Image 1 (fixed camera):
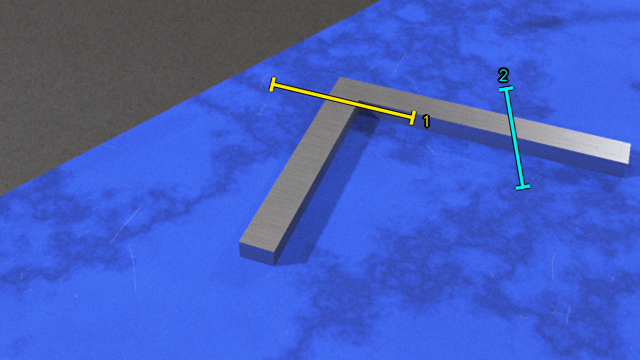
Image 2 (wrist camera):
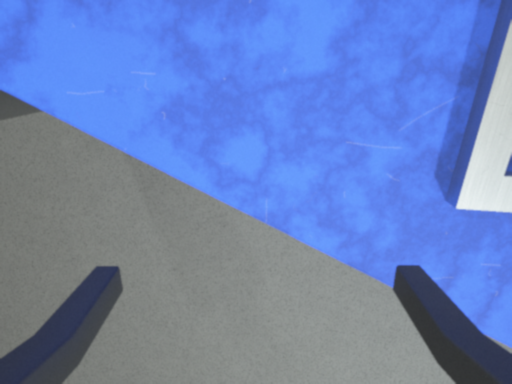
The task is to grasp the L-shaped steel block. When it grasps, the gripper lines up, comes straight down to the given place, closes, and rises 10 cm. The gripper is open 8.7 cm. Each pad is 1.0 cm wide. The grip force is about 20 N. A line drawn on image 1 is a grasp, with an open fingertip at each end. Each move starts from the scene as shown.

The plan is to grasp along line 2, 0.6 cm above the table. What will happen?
It swings in the fingers, since they grip too far from its center of mass.

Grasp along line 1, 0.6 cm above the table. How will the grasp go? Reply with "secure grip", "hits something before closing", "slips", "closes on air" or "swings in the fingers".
hits something before closing
